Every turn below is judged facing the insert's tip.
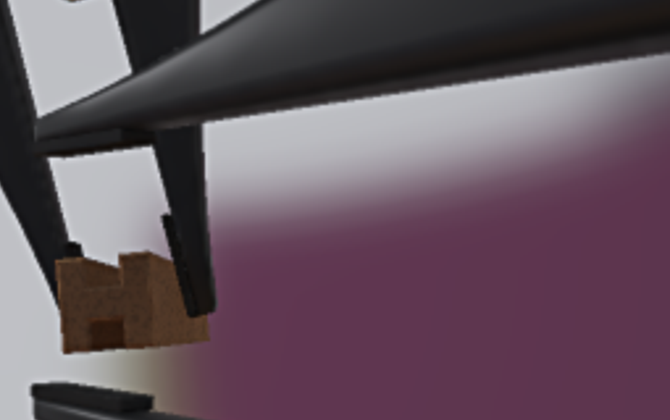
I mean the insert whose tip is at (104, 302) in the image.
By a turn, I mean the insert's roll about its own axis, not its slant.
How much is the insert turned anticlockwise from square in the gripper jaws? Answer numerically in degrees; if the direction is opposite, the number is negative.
-10
